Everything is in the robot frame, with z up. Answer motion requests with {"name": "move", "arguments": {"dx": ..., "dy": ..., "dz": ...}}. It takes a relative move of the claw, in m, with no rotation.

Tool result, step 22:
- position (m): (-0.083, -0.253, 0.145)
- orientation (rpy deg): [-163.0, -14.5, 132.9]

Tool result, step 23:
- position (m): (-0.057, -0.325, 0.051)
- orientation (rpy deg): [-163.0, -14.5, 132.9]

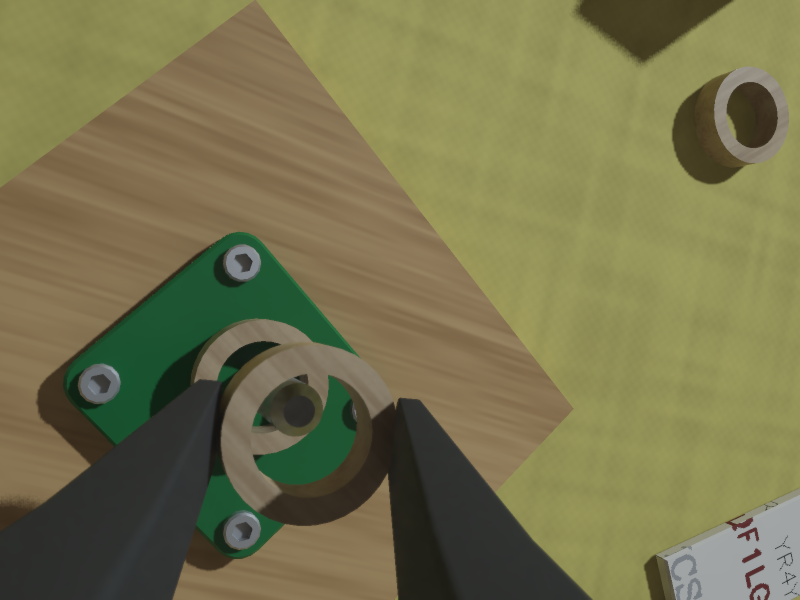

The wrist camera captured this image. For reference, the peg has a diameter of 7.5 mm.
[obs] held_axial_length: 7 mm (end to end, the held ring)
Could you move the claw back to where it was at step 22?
{"name": "move", "arguments": {"dx": -0.026, "dy": 0.072, "dz": 0.094}}
